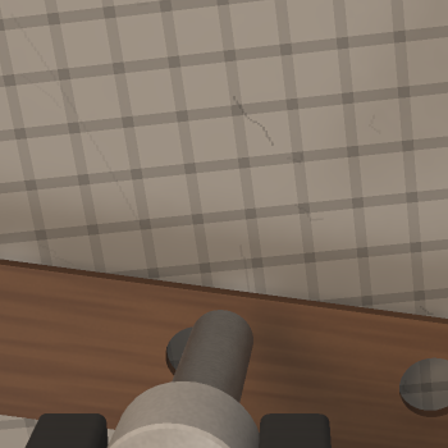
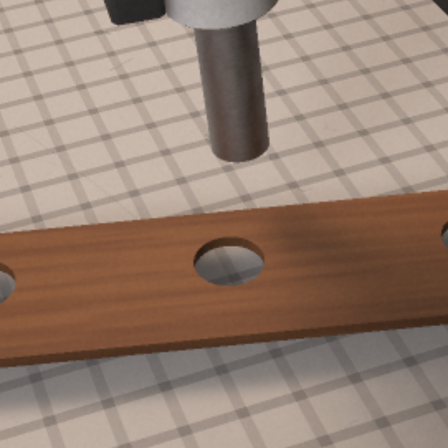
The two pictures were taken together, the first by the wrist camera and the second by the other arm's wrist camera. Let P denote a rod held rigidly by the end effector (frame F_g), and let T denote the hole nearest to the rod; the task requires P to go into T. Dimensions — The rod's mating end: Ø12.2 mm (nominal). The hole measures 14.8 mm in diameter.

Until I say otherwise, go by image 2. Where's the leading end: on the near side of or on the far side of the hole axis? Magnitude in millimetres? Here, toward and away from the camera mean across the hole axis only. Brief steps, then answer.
Image 2: leading end at (240, 144), hole at (229, 260)
Image 1: leading end at (222, 338), hole at (199, 357)
Let g be the gap along the axis, d the offset away from image 2's camera, and s the offset to the right in image 2
s ≈ 3.4 mm
In image 2 it looks 24.1 mm out along the axis: 0.73 g + 0.69 d - 0.01 s = 24.1
In image 1 it looks -4.1 mm out along the axis: 0.51 g - 0.86 d + 0.02 s = -4.1
Solving: g = 18.2 mm, d = 15.7 mm
=> far side, 15.7 mm
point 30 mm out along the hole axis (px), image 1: (182, 441)
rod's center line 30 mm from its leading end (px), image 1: (195, 427)
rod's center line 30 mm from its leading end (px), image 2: (224, 21)
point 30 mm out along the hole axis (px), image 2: (223, 147)
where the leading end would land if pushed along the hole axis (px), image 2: (242, 210)
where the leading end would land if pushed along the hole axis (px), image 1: (228, 296)
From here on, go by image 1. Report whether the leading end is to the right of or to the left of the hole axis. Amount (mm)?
right, 4.0 mm
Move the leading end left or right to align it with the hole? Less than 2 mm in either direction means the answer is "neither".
left
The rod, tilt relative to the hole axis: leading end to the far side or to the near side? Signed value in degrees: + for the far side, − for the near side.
+1
